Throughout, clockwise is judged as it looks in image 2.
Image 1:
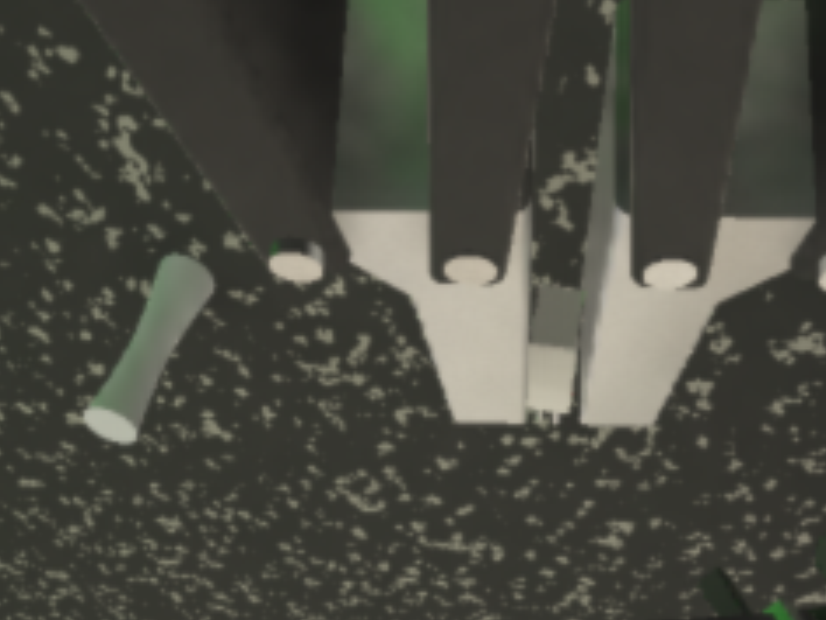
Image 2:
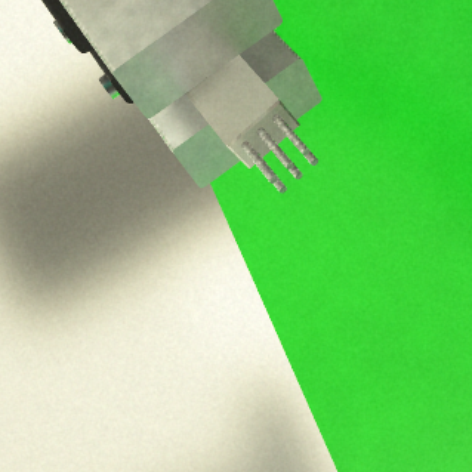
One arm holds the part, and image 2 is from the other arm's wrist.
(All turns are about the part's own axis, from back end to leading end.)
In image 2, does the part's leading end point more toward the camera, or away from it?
toward

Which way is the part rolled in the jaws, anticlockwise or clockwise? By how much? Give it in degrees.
anticlockwise, 7°

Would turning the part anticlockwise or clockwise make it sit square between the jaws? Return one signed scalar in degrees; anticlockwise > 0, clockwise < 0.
-7
